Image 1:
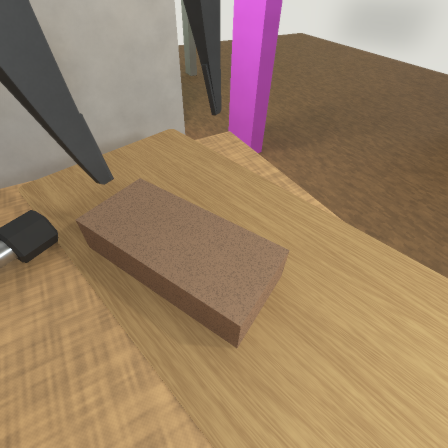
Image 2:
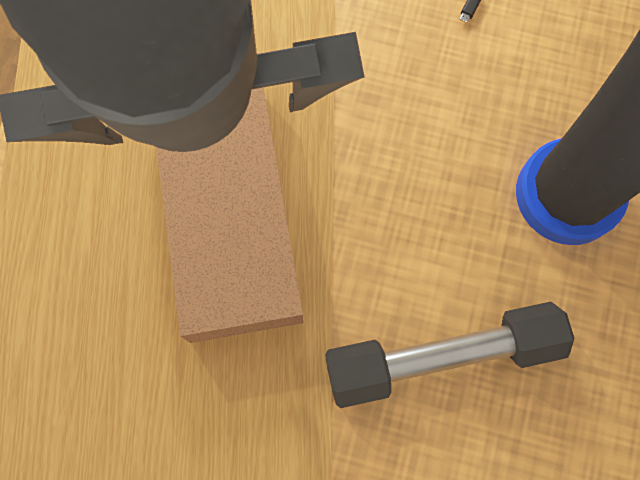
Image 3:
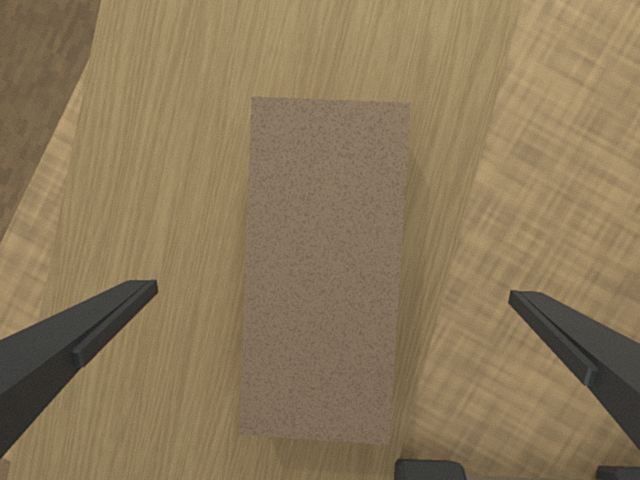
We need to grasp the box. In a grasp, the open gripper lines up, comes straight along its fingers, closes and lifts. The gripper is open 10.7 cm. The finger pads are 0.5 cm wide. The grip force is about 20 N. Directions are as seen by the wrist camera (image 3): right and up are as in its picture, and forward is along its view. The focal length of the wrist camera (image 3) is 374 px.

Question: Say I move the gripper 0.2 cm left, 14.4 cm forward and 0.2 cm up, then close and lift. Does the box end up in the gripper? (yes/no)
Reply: yes

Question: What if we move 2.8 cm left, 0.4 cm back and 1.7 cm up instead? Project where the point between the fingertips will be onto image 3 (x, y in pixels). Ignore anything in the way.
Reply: [236, 236]

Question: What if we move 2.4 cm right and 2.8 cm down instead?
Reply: [409, 382]
